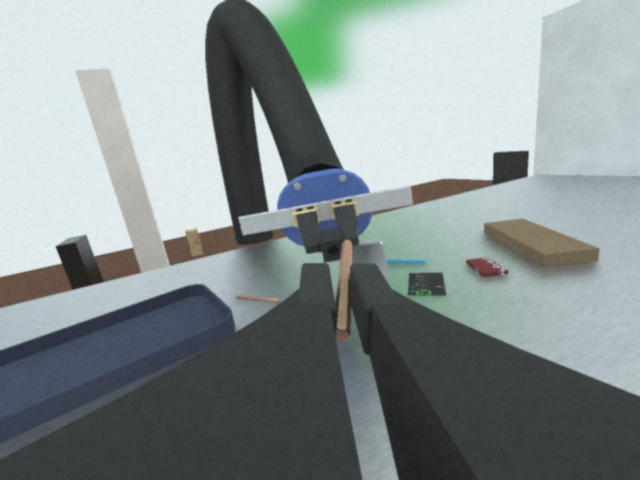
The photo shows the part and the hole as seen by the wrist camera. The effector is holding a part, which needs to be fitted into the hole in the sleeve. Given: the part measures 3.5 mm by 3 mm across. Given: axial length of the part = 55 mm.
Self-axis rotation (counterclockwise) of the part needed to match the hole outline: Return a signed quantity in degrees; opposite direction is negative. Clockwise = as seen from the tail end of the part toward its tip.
11

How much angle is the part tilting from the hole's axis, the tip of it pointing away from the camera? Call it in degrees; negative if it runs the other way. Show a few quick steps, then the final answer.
If it were straight, the part would be seen about 15° from end-on
It's seen about 18° from end-on
Its tail end leans 18 - 15 = 3° away from the camera, so its tip points towards the camera
Final answer: -3

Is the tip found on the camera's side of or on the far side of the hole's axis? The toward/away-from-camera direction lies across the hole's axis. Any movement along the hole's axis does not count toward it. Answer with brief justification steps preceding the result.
Tip at (347, 243), hole at (333, 250)
Gap along the axis ≈ 2.5 mm
Pushed straight in, it lands at (346, 242)
Its miss has a component of 4.8 px towards the camera
Scale that way ≈ 2.65 px/mm
Offset = 4.8 / 2.65 = 1.8 mm
Final answer: camera's side

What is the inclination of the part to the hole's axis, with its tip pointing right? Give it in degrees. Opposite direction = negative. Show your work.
Tip at (347, 243)
50 mm back along its center line: (342, 320)
If it were straight, that would be at (372, 304)
The difference has a component of 33.1 px left
At about 4.98 px/mm, that's 33.1 / 4.98 = 6.6 mm
Its tail end leans asin(6.6 / 50) = 8° that way, so its tip points right
Final answer: 8

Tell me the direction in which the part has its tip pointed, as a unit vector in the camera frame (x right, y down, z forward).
[0.12, -0.31, 0.94]

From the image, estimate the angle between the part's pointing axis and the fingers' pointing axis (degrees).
8 degrees

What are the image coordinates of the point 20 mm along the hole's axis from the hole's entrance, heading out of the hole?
(337, 268)

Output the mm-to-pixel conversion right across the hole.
2.7

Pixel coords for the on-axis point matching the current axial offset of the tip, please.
(333, 252)
